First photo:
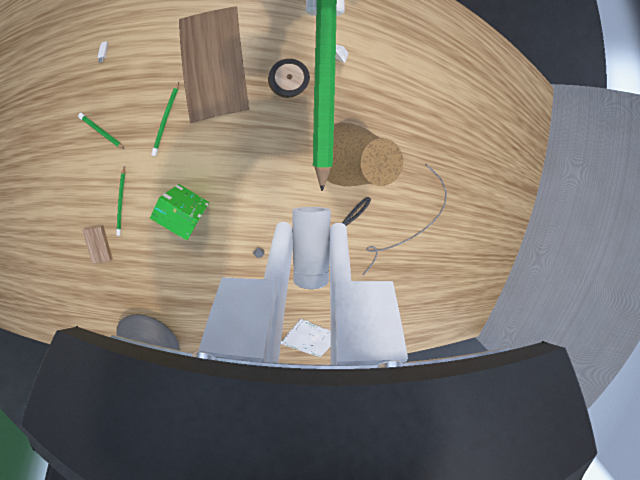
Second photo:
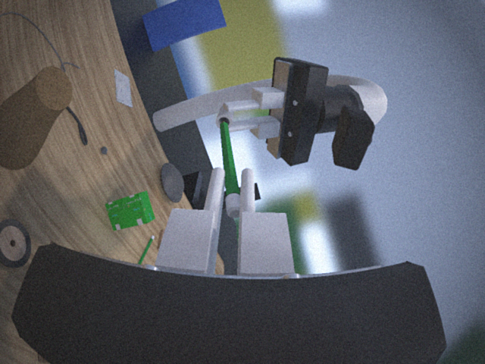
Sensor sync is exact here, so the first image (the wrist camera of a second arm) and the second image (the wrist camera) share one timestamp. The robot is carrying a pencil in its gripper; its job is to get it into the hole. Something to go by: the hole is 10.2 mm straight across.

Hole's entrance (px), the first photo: [311, 209]
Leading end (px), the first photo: [322, 190]
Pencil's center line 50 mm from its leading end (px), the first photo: [325, 61]
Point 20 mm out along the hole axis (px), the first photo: [312, 157]
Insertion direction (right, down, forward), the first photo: [-0.01, 0.96, 0.28]
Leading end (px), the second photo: [223, 121]
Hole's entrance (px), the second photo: [223, 122]
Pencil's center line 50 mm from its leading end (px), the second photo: [227, 151]
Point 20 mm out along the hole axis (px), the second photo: [221, 132]
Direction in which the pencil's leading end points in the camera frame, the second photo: [-0.14, -0.67, 0.73]
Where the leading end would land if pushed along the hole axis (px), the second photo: [224, 118]
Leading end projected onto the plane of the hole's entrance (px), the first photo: [321, 209]
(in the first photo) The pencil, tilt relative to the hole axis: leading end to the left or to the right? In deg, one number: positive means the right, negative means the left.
0
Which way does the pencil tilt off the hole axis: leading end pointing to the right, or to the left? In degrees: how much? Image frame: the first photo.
0°
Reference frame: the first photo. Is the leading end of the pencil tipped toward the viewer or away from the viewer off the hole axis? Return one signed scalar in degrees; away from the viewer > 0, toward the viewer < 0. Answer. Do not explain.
9
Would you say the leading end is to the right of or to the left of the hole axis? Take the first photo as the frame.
Right
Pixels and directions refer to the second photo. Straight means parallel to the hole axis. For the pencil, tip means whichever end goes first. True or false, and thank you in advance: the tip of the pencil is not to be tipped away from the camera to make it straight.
True
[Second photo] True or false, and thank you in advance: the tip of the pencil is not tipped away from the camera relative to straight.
False
